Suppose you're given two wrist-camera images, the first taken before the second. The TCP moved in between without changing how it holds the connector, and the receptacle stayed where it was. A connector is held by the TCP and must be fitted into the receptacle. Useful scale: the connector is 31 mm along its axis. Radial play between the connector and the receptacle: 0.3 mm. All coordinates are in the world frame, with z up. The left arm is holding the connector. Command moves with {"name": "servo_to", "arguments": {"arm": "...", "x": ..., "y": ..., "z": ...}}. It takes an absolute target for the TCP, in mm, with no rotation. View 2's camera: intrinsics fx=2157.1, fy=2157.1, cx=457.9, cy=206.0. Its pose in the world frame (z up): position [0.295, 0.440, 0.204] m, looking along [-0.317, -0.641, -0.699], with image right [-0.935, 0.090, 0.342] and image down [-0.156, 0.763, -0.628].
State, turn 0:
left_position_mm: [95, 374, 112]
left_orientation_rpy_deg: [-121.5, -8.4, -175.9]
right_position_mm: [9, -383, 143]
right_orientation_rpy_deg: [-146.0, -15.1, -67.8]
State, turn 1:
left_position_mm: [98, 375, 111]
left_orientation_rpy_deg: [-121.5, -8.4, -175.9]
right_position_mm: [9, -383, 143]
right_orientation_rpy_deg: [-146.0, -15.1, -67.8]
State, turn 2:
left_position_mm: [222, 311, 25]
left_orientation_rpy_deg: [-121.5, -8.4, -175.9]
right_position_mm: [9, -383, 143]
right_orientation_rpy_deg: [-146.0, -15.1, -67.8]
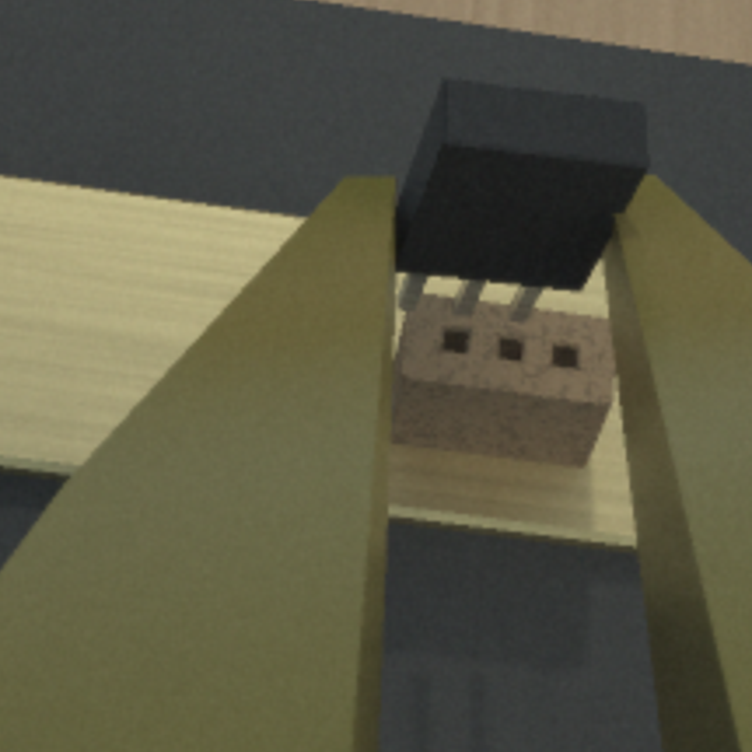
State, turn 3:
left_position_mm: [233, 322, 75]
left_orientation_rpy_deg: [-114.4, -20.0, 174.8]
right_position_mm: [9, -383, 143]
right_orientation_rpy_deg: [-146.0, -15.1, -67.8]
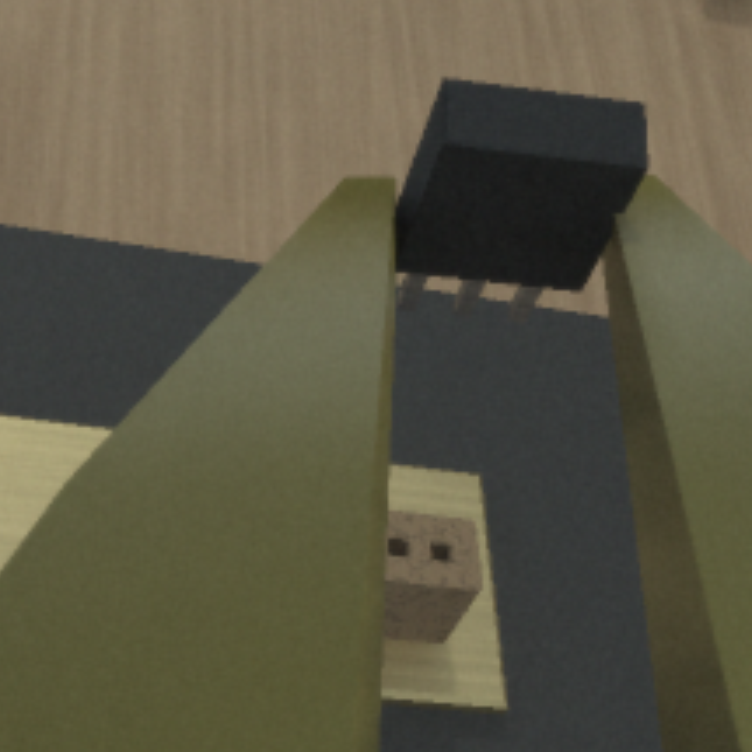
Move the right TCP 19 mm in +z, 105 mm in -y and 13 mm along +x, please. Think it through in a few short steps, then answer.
Now at [9, -383, 143]
Move by [13, -105, 19]
x: 9 + 13 = 22
y: -383 - 105 = -488
z: 143 + 19 = 162
Final answer: {"name": "servo_to", "arguments": {"arm": "right", "x": 22, "y": -488, "z": 162}}
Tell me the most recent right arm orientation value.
[-146.0, -15.1, -67.8]
